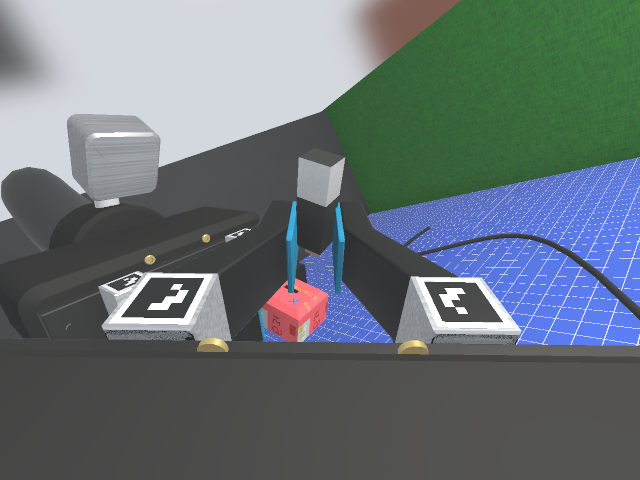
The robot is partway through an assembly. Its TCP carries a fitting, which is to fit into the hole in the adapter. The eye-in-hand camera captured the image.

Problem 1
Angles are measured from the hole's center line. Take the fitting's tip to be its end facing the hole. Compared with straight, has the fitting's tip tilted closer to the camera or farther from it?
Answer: Farther from the camera.
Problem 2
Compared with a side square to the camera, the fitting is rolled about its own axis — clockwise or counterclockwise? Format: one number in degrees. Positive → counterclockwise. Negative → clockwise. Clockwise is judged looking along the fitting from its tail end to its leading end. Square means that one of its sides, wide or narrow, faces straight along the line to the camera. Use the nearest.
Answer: -26
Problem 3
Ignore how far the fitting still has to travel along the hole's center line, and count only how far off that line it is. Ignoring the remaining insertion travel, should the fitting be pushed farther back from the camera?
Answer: No.
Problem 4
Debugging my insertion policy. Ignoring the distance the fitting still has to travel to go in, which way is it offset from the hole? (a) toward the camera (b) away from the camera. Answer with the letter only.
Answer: b
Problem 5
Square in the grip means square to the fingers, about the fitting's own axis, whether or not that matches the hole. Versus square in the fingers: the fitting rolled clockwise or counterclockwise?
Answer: clockwise
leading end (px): (312, 253)
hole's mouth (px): (291, 289)
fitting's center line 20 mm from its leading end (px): (316, 212)
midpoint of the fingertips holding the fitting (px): (315, 226)
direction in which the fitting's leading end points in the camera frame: [-0.09, 0.78, 0.61]
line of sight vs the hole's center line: 54 degrees
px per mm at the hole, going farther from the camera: 1.4
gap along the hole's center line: 15.8 mm
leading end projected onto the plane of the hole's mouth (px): (310, 284)
